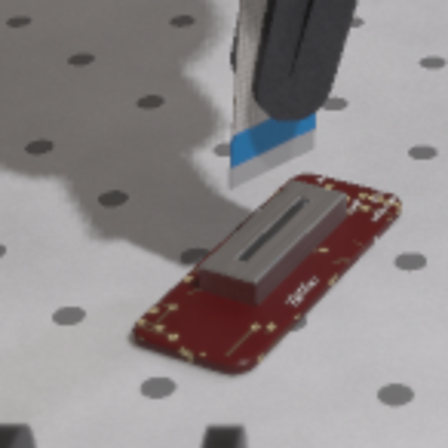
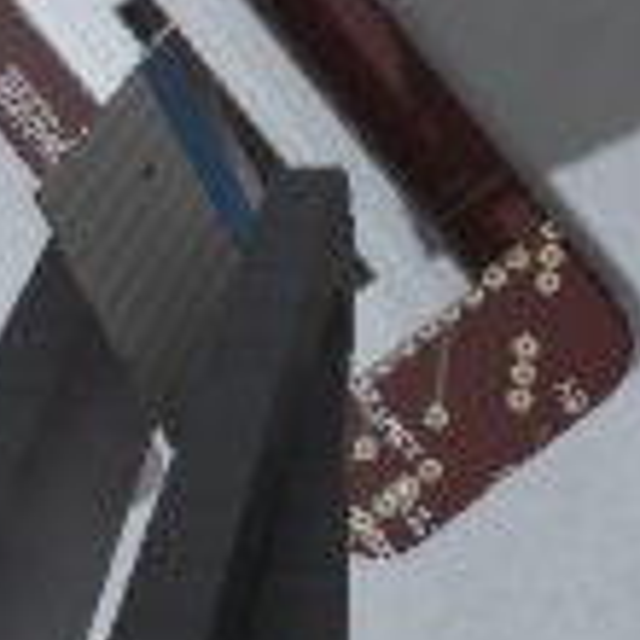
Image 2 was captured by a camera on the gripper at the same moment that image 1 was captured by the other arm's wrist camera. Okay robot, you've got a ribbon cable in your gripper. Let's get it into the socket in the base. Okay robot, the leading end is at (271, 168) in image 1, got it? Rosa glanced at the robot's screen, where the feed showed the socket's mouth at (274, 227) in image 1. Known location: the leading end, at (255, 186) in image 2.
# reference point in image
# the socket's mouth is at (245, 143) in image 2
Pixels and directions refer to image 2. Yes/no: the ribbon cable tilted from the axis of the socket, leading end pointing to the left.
No

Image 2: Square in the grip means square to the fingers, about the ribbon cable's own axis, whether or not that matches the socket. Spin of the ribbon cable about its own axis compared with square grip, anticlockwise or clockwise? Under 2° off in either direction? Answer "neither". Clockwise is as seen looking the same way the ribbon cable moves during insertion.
Anticlockwise

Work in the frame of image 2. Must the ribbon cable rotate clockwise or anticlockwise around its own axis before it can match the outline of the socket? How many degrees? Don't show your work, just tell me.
Anticlockwise, 12°

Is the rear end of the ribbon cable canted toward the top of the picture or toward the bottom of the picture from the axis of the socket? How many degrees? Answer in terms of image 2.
Down, 6°
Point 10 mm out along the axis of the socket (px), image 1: (270, 176)
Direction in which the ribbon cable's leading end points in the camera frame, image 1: [-0.10, 0.83, 0.55]
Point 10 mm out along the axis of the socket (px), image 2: (224, 169)
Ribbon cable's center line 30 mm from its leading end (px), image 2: (159, 356)
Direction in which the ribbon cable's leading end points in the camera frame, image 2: [0.00, -0.19, 0.98]
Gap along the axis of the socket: 10 mm
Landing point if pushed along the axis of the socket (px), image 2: (275, 158)
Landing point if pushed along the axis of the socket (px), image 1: (275, 221)

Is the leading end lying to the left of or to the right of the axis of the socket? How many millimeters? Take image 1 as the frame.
0 mm
